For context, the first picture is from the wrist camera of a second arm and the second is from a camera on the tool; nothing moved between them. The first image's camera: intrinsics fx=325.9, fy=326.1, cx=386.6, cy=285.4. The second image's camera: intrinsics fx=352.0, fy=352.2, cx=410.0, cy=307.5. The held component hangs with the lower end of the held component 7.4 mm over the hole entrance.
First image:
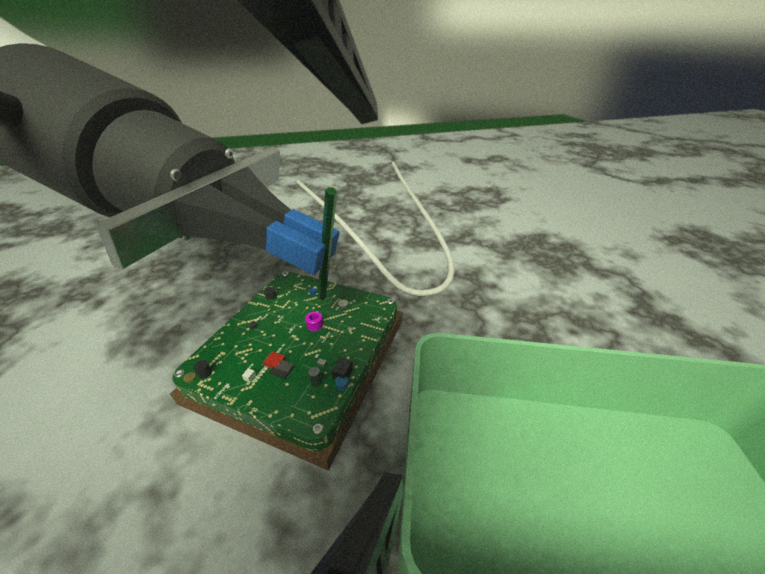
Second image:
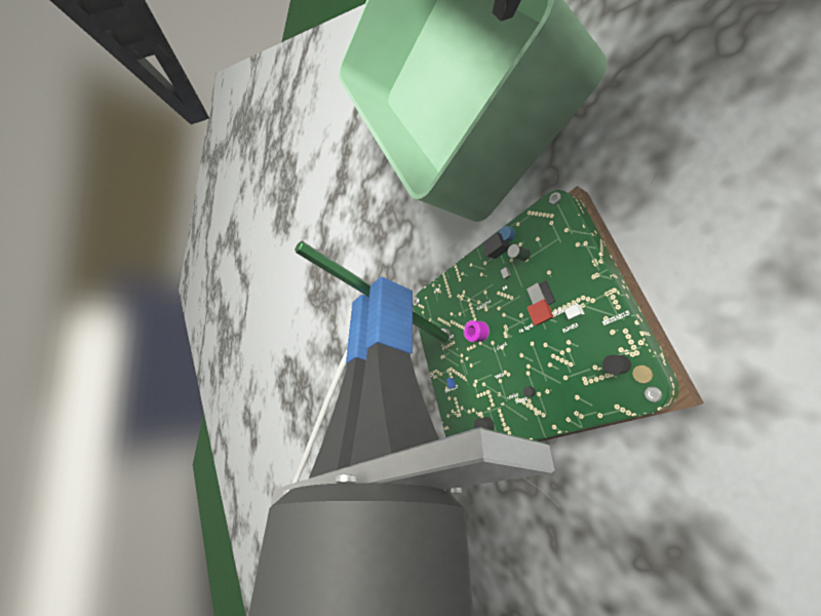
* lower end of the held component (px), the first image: (321, 297)
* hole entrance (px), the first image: (313, 316)
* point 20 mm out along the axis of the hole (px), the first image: (309, 291)
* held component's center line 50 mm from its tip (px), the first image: (326, 243)
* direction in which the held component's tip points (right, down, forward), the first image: [-0.21, 0.56, 0.80]
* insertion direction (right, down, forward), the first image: [-0.01, 0.78, 0.62]
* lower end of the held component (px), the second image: (445, 338)
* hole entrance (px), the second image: (471, 331)
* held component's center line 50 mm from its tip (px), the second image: (369, 290)
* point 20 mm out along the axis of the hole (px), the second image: (441, 328)
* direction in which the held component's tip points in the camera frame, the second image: [0.66, 0.43, 0.61]
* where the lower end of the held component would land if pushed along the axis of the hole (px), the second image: (455, 338)
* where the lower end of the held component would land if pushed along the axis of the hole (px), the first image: (323, 306)
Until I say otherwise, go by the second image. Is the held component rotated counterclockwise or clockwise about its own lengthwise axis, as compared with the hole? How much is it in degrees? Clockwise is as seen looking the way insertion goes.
Can't tell exactly from this view: somewhere between 10 degrees clockwise and 20 degrees counterclockwise. A closer look or another angle would help.
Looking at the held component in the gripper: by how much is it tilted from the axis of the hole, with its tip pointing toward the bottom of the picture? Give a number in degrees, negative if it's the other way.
20
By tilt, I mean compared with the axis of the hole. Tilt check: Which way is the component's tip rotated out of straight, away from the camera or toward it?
The tip is rotated 3° away from the camera.
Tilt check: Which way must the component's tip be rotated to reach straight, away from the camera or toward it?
The tip must be rotated 3° toward the camera.
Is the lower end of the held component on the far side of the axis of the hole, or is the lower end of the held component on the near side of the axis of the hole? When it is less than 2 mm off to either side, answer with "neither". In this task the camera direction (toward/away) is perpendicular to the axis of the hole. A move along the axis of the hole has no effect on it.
far side
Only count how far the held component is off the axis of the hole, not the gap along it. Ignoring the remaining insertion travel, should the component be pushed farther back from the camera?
No.
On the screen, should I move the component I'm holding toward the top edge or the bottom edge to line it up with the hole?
top
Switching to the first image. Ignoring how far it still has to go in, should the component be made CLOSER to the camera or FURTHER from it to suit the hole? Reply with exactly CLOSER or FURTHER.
CLOSER
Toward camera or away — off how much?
8 mm away from the camera.
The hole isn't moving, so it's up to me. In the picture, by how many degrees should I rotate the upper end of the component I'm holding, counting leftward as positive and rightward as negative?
7°
